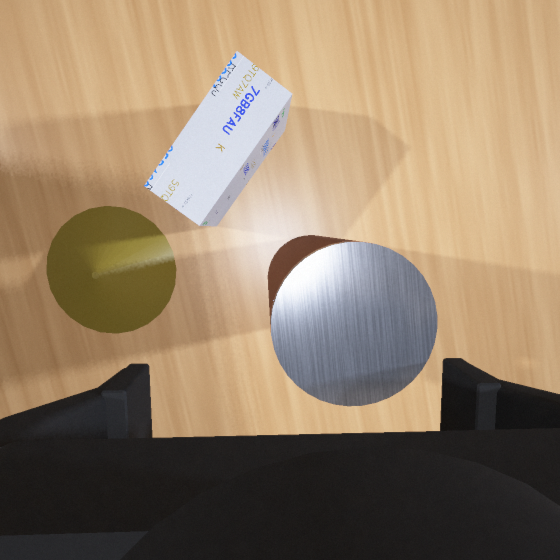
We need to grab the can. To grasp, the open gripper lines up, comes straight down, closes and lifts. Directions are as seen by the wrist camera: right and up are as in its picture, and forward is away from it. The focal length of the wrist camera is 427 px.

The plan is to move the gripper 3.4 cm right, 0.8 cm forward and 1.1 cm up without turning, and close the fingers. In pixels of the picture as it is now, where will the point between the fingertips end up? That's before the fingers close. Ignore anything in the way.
(396, 361)

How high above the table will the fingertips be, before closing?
12.6 cm

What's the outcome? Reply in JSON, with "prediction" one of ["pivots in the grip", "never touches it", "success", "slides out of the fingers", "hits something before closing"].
{"prediction": "success"}
